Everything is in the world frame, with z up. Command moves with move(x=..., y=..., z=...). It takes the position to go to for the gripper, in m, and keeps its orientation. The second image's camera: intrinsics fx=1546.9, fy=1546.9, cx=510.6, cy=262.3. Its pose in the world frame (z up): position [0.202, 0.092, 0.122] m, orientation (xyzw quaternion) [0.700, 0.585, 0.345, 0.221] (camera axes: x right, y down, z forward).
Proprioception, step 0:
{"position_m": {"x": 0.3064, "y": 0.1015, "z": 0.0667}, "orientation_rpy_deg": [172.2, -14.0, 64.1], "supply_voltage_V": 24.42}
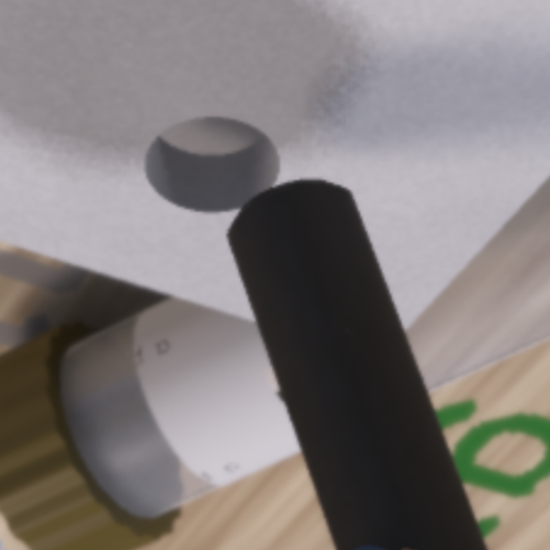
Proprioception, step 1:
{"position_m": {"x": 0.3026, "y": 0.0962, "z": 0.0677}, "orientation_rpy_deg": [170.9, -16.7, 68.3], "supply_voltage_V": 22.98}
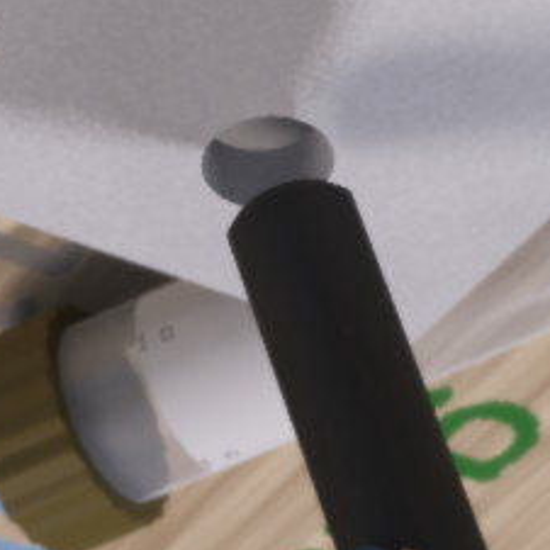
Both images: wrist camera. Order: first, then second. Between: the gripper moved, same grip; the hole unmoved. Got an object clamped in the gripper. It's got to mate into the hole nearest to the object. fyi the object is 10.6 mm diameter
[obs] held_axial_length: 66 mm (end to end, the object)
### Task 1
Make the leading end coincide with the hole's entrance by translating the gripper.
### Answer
move(x=0.3059, y=0.0952, z=0.0590)
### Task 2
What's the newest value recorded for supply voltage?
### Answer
22.98 V
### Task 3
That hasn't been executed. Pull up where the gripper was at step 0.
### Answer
{"x": 0.3064, "y": 0.1015, "z": 0.0667}
